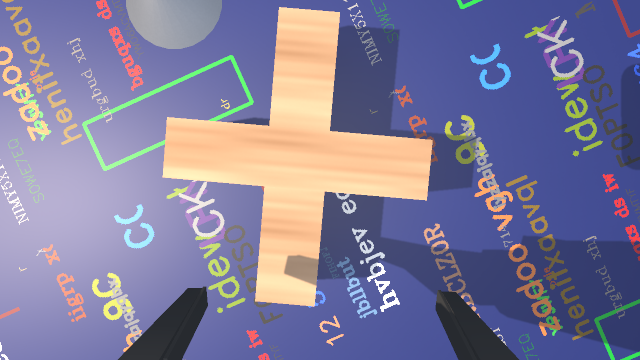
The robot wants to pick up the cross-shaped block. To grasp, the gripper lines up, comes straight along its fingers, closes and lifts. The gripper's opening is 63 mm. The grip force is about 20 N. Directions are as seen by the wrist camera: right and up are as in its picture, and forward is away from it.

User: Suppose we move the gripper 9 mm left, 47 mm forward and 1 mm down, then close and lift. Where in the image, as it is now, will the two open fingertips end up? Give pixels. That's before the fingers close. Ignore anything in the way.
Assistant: [221, 261] and [377, 264]

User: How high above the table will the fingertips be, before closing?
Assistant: 12 mm

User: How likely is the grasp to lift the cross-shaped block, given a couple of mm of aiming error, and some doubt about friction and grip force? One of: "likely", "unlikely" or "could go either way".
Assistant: likely

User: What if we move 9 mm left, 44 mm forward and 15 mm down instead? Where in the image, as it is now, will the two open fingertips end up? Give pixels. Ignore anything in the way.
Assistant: [219, 299] and [379, 301]

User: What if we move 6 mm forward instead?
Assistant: [213, 289] and [429, 292]
